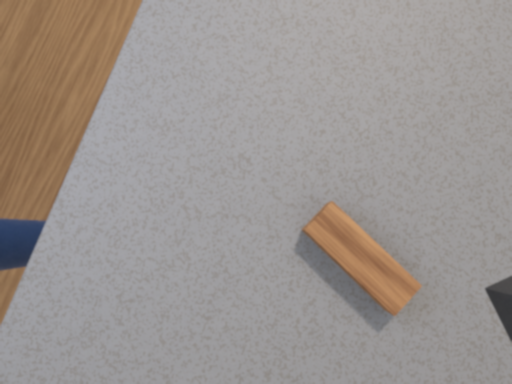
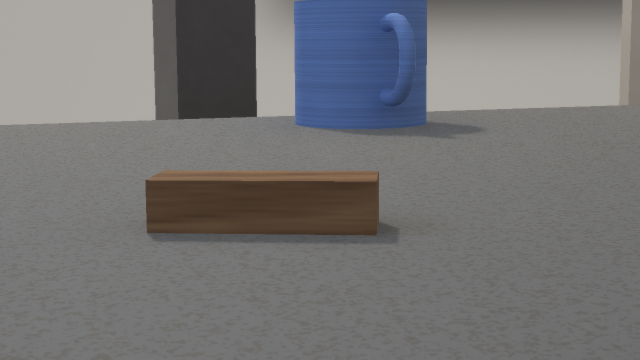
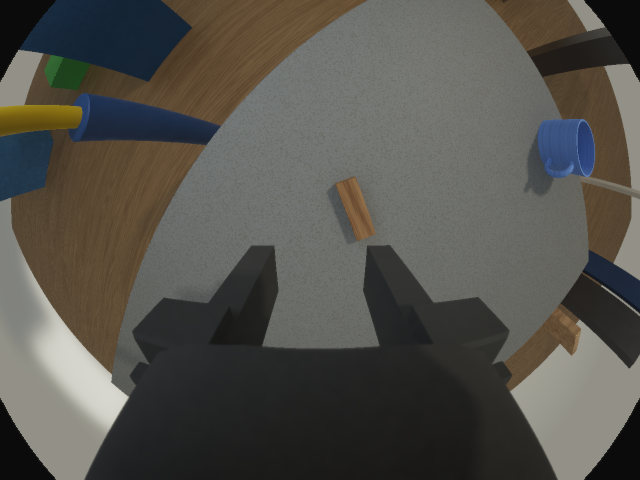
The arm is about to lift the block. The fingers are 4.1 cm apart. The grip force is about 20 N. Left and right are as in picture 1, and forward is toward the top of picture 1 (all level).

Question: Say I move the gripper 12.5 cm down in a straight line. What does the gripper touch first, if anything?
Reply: Nothing
